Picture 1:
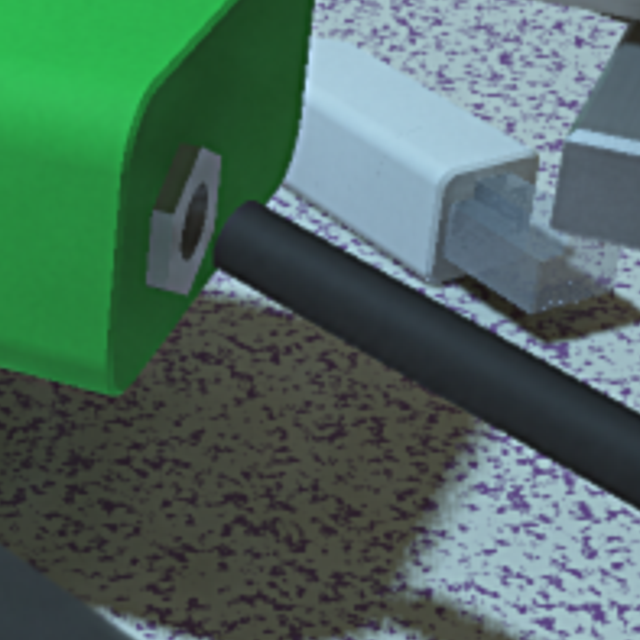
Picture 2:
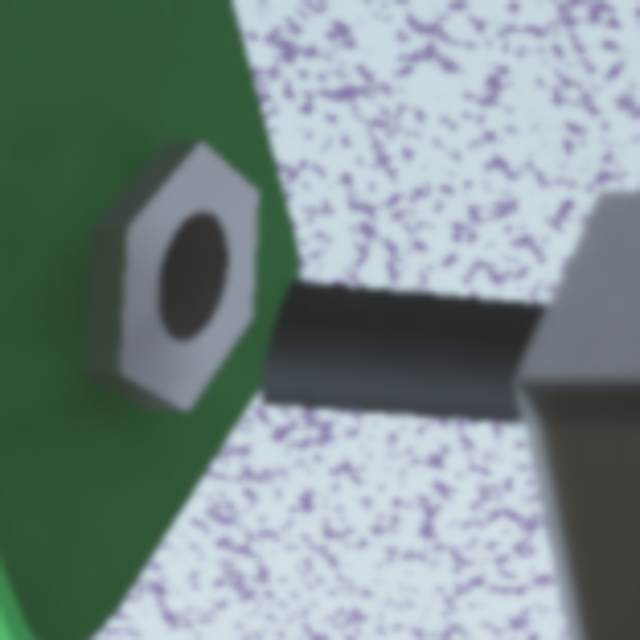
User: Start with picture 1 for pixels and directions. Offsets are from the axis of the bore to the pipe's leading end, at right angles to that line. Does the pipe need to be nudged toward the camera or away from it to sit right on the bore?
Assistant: Away from it
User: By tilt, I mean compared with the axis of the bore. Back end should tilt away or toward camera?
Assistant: away
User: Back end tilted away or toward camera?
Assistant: toward
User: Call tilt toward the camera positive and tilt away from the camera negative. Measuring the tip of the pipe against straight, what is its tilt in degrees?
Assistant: -10°
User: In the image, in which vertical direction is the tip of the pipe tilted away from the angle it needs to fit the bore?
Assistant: Up
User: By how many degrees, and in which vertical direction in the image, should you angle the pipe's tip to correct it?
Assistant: 15° down
